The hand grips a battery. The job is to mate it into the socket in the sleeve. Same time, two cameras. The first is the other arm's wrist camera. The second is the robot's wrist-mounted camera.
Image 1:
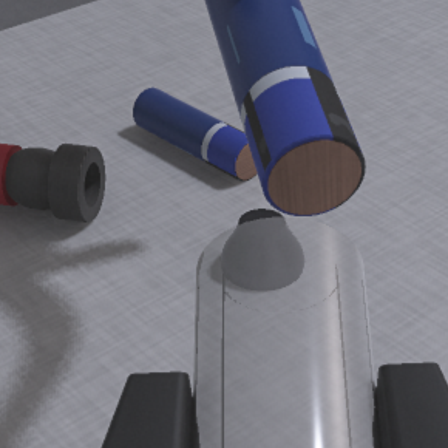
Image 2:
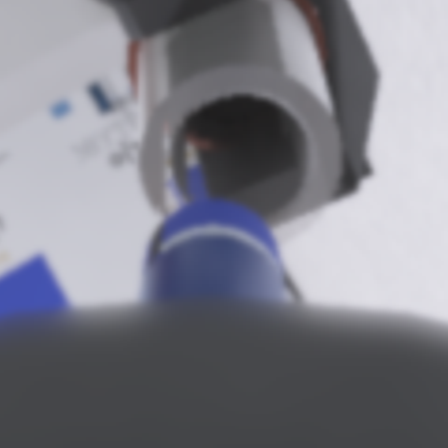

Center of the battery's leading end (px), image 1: (314, 179)
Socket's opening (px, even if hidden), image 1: (280, 274)
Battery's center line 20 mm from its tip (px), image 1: (282, 87)
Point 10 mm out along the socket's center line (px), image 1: (278, 218)
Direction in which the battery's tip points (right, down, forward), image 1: [0.22, 0.77, -0.59]
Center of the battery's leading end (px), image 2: (212, 266)
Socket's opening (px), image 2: (240, 161)
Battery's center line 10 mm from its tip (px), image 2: (212, 291)
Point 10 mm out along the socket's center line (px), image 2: (245, 197)
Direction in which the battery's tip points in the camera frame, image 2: [0.00, -0.20, 0.98]
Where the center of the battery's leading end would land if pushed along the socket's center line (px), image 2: (209, 222)
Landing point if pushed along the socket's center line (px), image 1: (319, 242)
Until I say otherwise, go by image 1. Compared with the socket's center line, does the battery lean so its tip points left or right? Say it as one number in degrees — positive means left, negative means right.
-11
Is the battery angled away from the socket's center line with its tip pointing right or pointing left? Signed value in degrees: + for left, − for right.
-11
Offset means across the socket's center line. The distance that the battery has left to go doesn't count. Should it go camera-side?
No.
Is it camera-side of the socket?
Yes.
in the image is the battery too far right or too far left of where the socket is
too far right
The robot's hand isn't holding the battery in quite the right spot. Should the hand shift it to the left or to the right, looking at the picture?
It should shift it to the left.
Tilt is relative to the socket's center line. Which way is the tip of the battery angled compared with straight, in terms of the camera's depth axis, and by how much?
Toward the camera, 2°
